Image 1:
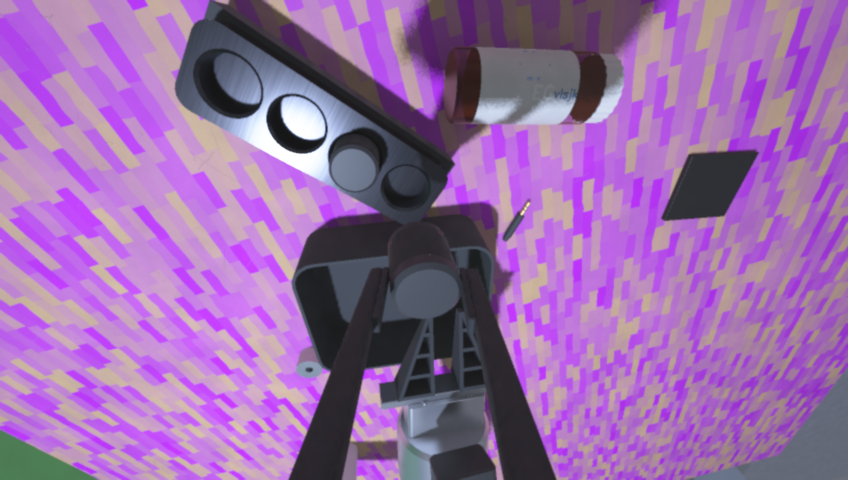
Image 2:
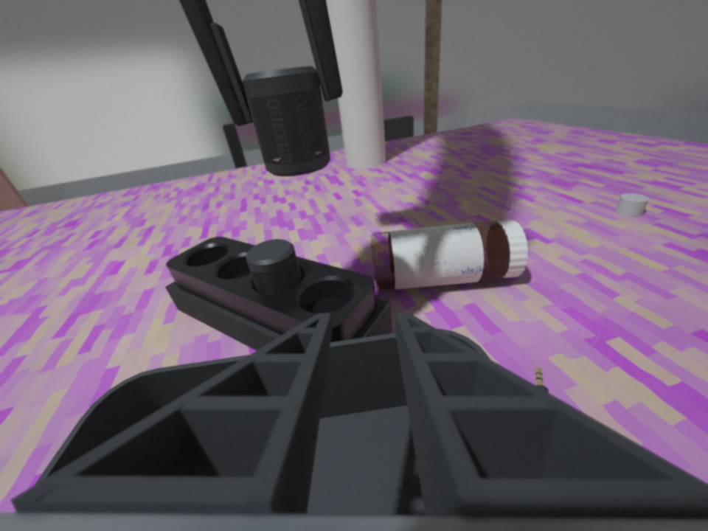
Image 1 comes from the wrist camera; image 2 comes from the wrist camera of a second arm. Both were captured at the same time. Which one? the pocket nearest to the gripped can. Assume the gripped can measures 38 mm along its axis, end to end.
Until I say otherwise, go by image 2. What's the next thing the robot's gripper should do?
It's lined up and straight, so push it straight in.
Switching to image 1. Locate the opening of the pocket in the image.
[406, 188]
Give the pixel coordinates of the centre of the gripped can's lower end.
[417, 245]
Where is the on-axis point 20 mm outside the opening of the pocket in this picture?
[408, 200]
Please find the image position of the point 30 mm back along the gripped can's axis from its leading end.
[424, 282]
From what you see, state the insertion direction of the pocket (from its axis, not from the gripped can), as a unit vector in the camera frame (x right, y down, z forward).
[-0.13, -0.52, 0.84]
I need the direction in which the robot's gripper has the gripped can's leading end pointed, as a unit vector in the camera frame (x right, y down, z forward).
[-0.13, -0.51, 0.85]
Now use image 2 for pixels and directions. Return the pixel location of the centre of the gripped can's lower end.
[299, 167]
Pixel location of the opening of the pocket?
[325, 293]
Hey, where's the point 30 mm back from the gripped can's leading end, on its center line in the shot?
[284, 93]
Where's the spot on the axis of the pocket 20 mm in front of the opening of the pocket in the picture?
[319, 265]
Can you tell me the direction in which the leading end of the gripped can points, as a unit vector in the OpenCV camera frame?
[0.11, 0.84, 0.54]
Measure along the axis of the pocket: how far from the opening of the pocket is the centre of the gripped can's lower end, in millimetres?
74.2 mm
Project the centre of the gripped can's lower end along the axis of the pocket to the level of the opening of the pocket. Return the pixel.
[325, 293]
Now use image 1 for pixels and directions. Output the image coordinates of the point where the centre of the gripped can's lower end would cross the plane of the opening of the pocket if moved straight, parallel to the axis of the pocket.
[405, 189]
